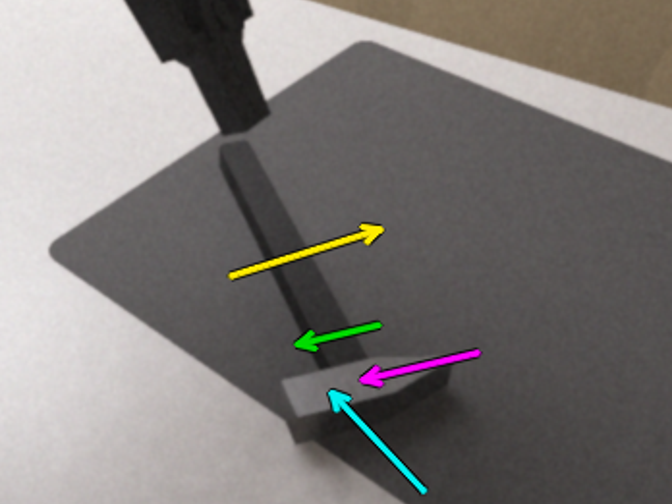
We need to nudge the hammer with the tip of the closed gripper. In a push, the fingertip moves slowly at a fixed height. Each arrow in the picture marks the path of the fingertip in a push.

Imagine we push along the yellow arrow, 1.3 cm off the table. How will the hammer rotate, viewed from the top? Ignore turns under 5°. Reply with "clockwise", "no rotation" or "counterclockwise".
clockwise
